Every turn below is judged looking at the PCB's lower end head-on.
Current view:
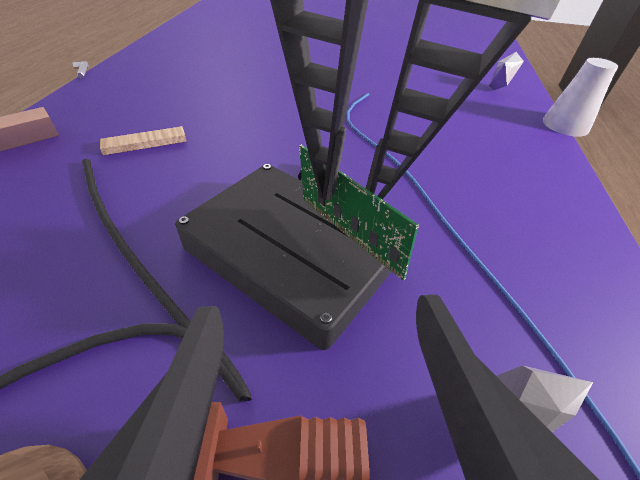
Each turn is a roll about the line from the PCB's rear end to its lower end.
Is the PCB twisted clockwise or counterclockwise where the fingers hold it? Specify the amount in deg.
counterclockwise, 29°

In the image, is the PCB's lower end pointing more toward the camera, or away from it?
away
